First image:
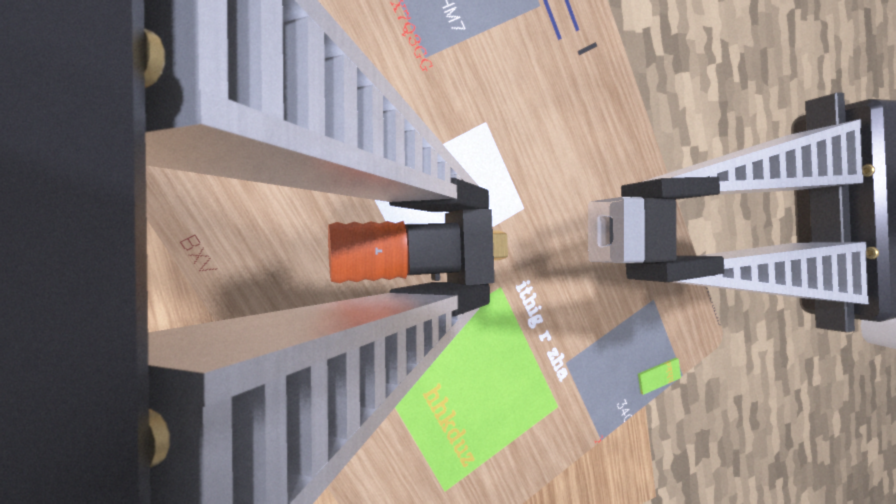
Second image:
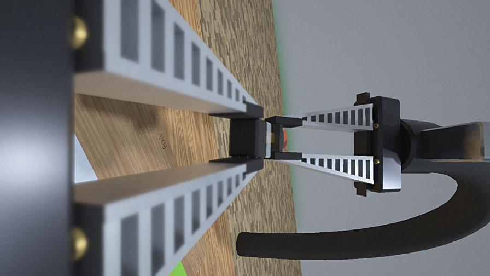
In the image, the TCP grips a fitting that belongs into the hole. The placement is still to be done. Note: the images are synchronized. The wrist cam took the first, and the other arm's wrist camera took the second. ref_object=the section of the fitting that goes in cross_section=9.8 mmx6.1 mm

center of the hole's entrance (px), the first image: (605, 230)
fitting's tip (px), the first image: (503, 245)
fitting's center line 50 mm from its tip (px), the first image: (345, 252)
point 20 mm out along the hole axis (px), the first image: (555, 230)
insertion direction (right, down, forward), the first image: [0.93, -0.01, 0.37]
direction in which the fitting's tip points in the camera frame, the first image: [0.93, -0.05, 0.36]
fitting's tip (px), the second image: (267, 137)
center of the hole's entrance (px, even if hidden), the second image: (257, 140)
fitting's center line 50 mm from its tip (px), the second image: (283, 139)
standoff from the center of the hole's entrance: 36.8 mm
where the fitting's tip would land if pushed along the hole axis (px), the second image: (251, 132)
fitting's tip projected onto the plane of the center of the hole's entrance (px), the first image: (596, 244)
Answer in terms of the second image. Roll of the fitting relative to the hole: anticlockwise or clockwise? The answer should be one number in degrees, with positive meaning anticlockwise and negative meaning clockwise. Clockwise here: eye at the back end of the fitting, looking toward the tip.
0
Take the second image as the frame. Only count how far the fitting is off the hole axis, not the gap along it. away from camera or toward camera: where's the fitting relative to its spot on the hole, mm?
away from camera, 5.3 mm
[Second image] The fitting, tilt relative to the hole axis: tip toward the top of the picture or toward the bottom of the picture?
down
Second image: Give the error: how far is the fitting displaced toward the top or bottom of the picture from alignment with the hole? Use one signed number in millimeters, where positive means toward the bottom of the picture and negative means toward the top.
-3.7 mm
